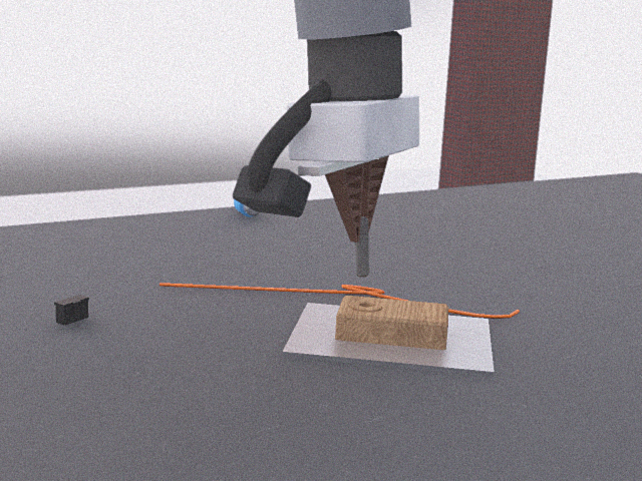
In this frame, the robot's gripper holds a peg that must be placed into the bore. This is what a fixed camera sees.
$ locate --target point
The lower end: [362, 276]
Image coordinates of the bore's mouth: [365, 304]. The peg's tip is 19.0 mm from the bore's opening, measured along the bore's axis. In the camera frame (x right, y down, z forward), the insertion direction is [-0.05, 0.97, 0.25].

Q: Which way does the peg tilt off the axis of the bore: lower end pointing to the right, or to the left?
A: right
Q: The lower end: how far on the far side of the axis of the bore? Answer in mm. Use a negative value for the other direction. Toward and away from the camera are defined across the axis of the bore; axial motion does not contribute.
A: 1
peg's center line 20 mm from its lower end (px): [362, 246]
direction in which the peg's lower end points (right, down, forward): [0.03, 0.98, 0.21]
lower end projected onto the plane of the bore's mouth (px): [361, 303]
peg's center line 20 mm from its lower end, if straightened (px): [364, 247]
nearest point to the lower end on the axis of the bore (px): [367, 277]
